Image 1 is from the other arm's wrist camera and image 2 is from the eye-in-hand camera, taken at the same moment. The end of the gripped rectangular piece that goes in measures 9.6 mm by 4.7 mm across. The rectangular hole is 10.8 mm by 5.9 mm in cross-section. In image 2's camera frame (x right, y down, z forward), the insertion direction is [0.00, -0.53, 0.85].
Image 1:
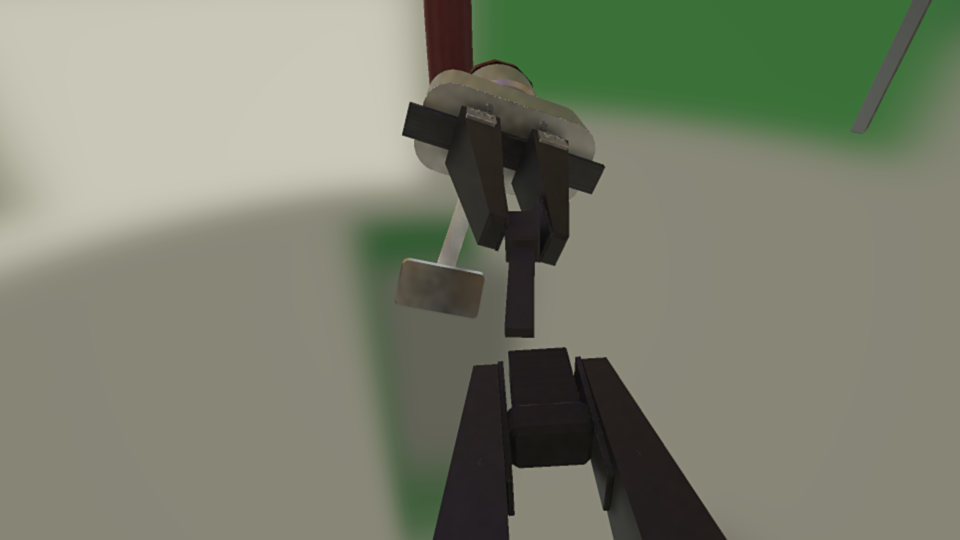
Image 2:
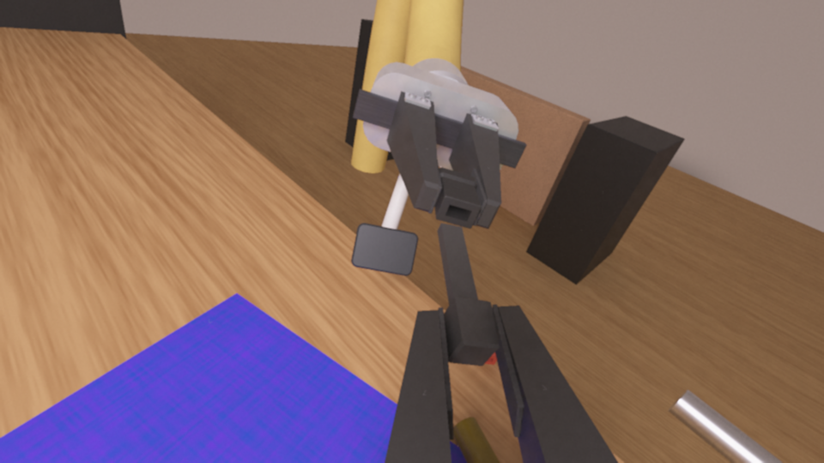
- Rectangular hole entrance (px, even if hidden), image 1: x=537, y=363
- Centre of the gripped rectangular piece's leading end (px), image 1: x=519, y=333
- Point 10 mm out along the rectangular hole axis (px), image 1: x=533, y=341
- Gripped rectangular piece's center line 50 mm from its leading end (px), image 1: x=522, y=236
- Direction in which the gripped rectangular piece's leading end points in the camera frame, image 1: [-0.09, 0.68, -0.73]
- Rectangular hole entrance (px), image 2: x=458, y=213
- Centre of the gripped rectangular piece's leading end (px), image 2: x=449, y=228
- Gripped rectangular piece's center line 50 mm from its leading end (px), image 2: x=469, y=331
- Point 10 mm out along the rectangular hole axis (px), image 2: x=460, y=224
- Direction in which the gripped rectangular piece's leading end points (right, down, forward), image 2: [-0.06, -0.69, 0.72]
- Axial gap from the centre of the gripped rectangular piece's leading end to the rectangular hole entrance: 11.6 mm
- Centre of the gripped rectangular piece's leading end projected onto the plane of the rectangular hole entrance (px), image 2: x=447, y=215
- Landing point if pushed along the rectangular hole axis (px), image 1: x=522, y=358
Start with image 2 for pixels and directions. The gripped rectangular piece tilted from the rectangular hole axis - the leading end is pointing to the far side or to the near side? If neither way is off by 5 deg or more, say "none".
Near side
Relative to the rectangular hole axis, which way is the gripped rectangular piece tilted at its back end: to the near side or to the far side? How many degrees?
Far side, 12.4 deg
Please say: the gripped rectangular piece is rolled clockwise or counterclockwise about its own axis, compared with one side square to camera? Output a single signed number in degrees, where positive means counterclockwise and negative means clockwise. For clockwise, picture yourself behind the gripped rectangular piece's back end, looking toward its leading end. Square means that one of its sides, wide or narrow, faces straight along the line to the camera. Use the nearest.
-29.6
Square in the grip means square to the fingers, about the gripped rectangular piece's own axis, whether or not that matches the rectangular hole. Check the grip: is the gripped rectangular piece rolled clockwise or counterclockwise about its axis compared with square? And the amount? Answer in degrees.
Clockwise, 22.2 deg
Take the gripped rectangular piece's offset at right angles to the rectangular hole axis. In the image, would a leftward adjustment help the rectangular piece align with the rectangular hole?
No
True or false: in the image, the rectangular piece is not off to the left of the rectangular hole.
False
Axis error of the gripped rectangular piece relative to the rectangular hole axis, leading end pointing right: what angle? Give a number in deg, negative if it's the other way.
-0.7
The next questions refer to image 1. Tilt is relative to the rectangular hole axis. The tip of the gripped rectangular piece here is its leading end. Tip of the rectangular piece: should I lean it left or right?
Right.
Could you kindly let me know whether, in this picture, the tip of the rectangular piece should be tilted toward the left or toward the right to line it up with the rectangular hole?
The tip should be tilted toward the right.
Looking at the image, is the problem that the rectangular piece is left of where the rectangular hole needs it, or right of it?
It's left of it.
